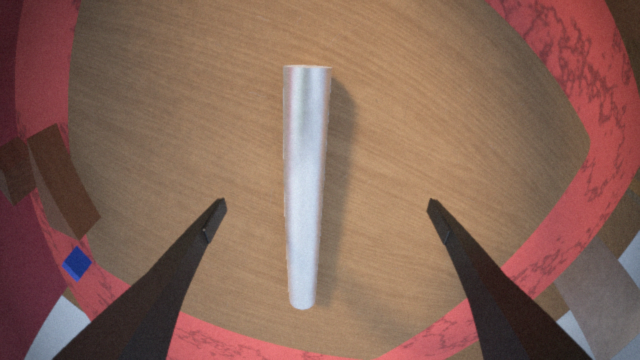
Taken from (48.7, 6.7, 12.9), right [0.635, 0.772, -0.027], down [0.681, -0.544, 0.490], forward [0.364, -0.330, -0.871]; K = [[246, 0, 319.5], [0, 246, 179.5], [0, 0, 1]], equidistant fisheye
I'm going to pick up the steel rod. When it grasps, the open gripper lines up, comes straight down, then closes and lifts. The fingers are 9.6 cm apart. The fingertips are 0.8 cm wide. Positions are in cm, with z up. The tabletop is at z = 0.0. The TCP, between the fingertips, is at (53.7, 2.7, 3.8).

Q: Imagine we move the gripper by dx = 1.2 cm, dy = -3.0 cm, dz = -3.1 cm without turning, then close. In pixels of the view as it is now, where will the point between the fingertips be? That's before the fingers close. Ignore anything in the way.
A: (301, 213)

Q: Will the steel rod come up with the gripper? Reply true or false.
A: true
